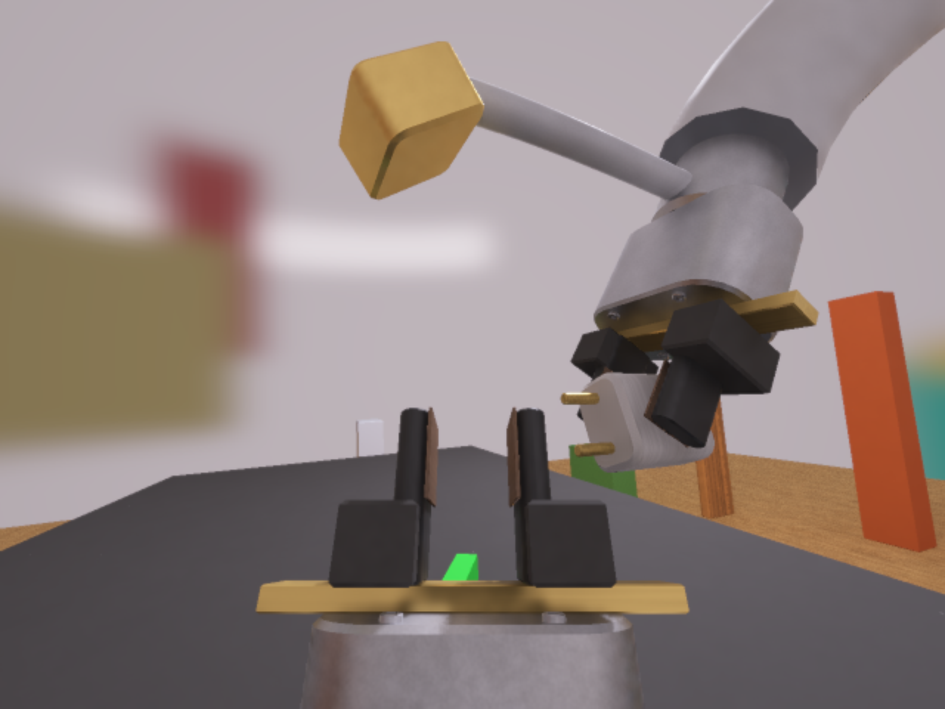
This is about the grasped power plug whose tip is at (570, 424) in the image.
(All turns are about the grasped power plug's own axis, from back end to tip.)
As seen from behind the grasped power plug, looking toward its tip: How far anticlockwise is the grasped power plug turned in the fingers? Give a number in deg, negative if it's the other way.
-20
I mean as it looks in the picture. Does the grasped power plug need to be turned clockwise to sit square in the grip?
Yes
